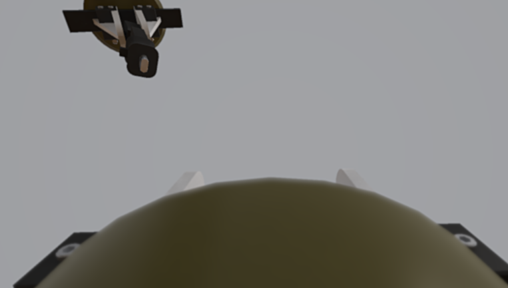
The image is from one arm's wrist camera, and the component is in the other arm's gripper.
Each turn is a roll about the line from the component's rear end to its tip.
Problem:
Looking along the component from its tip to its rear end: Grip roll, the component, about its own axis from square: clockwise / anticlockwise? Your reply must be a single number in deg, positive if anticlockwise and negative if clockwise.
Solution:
-18
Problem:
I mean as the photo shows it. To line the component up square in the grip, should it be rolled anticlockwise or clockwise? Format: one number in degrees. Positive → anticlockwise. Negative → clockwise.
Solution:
18
